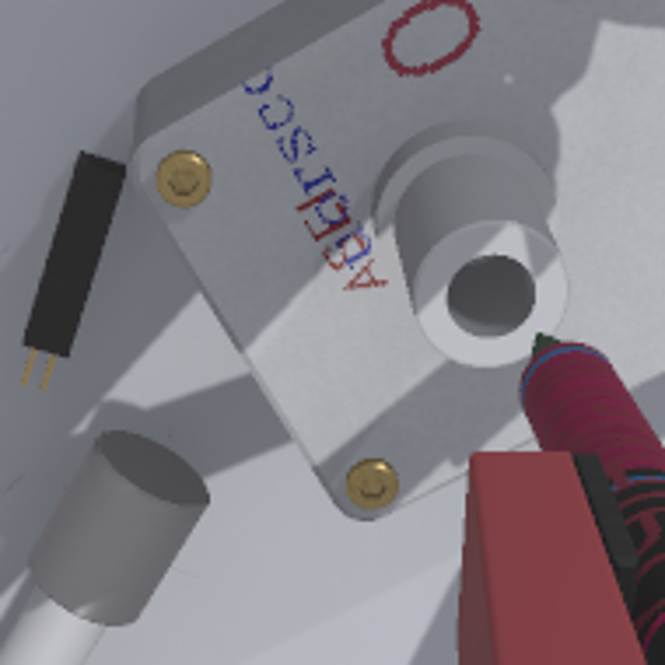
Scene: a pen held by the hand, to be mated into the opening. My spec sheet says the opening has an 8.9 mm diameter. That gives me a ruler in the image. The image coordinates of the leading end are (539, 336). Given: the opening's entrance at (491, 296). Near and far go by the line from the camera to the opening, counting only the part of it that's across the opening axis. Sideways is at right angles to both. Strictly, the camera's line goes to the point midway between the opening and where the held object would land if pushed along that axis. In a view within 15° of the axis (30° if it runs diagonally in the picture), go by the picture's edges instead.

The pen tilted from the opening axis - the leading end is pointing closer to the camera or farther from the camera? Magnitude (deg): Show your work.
Leading end at (539, 336)
50 mm back along its center line: (629, 504)
If it were straight, that would be at (639, 598)
The difference has a component of 88.5 px closer to the camera
At about 11.68 px/mm, that's 88.5 / 11.68 = 7.6 mm
Its tail end leans asin(7.6 / 50) = 9° that way, so its leading end points farther from the camera
Answer: farther, 9°
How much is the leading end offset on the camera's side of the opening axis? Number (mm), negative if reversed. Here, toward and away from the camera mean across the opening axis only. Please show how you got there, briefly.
Leading end at (539, 336), opening at (491, 296)
Gap along the axis ≈ 10.1 mm
Pushed straight in, it lands at (524, 297)
Its miss has a component of 12.3 px farther from the camera
Scale that way ≈ 9.23 px/mm
Offset = 12.3 / 9.23 = 1.3 mm
Answer: -1.3
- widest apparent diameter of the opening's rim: 91 px
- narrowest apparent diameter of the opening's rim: 82 px
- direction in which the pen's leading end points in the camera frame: [0.03, -0.33, 0.94]
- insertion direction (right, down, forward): [0.00, -0.47, 0.88]
